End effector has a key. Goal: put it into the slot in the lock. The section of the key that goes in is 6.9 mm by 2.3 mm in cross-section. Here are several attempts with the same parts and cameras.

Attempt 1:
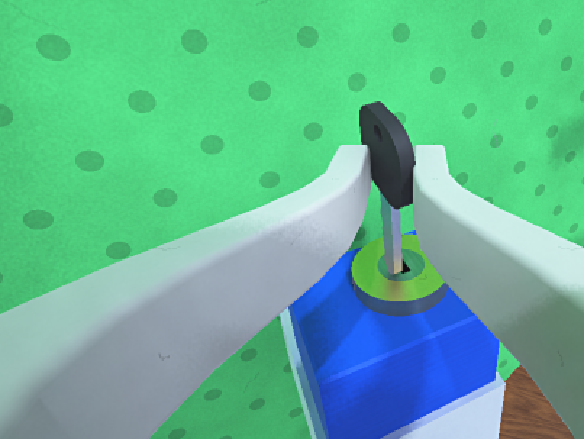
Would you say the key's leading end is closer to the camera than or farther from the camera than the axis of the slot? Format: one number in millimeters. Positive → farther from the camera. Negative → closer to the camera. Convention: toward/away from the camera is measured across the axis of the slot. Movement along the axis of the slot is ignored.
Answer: -2.5

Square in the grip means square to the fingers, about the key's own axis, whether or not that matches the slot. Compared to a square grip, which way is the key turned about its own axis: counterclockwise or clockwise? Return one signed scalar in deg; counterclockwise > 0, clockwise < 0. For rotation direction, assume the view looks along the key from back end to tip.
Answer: 29

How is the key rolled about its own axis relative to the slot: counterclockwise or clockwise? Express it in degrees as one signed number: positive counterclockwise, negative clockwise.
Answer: 2

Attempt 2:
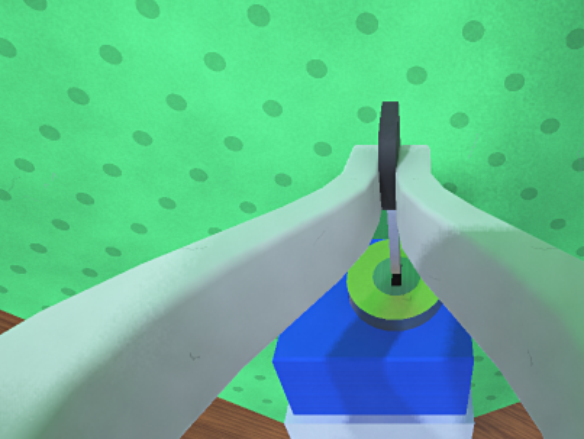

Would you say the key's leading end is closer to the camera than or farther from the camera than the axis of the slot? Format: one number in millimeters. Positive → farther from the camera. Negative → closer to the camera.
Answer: 0.0

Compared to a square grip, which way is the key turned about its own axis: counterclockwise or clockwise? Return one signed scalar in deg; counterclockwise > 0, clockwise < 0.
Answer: 0

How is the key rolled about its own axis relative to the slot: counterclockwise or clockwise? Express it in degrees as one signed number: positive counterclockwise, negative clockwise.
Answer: 0

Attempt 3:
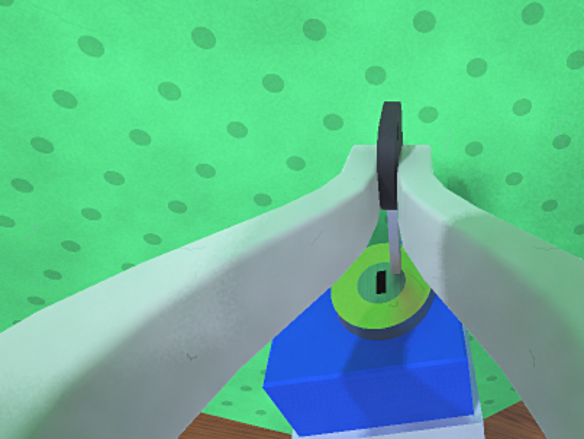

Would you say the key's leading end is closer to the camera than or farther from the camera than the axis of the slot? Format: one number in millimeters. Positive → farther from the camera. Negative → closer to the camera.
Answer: 2.1

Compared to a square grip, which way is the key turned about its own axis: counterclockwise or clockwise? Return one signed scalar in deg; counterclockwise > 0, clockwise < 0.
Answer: -3

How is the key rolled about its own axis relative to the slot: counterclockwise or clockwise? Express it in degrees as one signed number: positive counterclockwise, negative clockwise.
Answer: -7

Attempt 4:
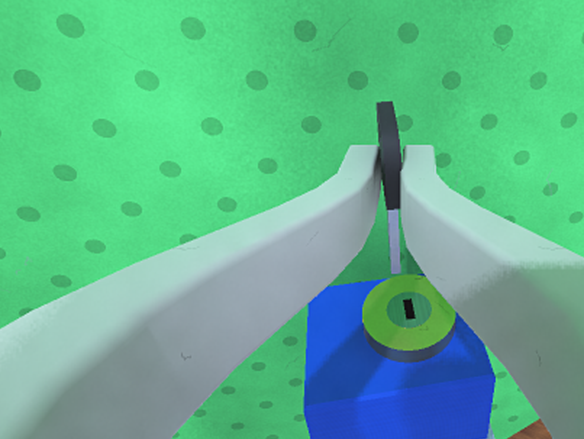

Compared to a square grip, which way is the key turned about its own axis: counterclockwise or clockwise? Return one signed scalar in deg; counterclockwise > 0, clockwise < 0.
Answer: 9

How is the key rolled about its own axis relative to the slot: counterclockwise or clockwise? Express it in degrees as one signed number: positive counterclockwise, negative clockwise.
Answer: -1

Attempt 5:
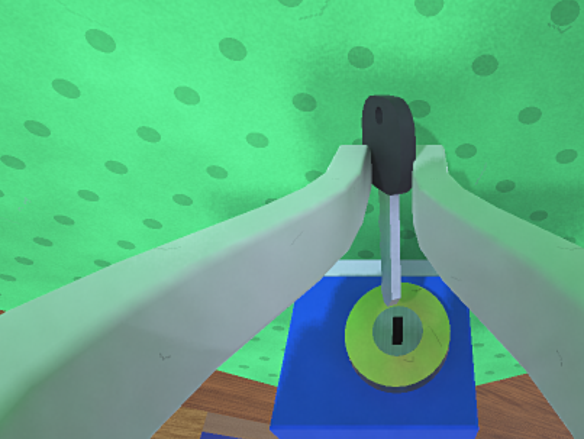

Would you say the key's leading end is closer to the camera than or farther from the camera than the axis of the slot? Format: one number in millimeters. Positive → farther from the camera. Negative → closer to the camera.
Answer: 1.8

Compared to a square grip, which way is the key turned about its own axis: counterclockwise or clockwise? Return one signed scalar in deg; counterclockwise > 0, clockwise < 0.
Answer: 28

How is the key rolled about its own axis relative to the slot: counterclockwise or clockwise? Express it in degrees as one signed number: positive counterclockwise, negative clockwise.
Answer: 28

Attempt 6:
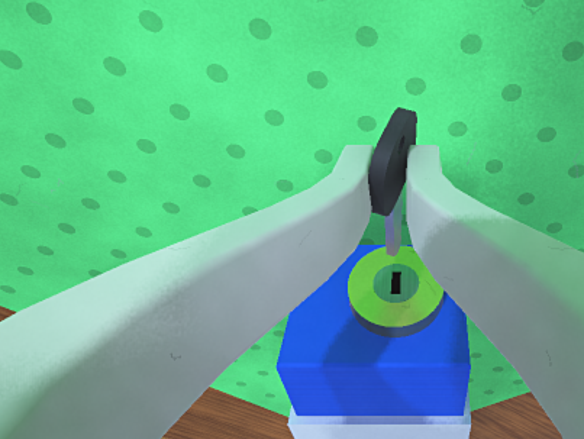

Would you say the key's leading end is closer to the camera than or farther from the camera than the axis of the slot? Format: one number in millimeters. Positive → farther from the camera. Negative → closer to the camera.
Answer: 6.3

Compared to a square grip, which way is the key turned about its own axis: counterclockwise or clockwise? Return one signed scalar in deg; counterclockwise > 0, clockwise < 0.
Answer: -18

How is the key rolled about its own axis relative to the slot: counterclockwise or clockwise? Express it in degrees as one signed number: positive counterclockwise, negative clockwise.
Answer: -18

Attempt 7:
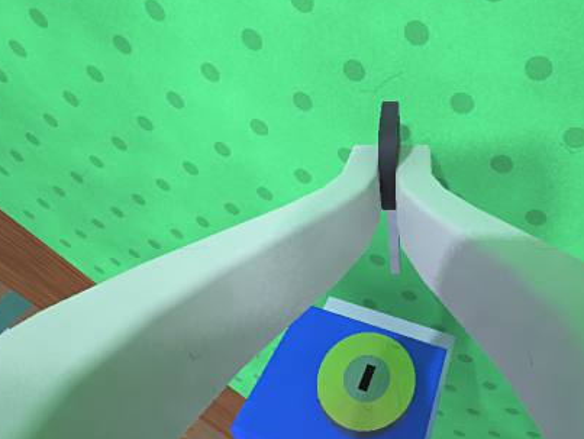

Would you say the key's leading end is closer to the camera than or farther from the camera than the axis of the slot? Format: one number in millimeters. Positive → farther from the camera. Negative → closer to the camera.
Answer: 16.8

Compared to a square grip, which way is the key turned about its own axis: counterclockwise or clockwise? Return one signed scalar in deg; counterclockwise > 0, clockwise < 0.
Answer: 0

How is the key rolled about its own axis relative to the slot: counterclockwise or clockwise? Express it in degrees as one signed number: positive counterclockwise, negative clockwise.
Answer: 16

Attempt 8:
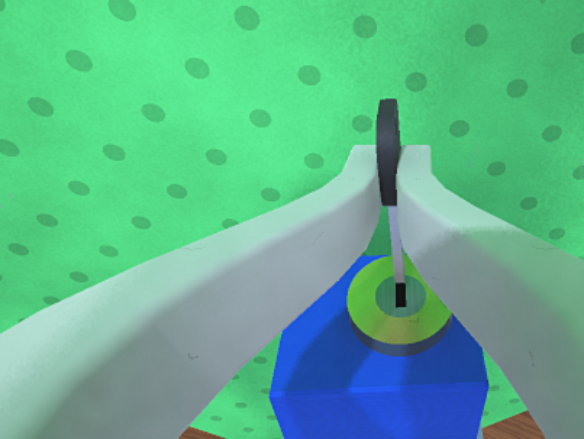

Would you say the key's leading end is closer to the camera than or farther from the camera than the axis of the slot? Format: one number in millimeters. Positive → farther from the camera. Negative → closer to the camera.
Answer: 4.3

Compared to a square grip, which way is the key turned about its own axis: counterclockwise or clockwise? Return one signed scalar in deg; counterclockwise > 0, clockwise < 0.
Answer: 0

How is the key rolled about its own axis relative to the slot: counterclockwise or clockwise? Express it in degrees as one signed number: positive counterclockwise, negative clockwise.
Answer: -3
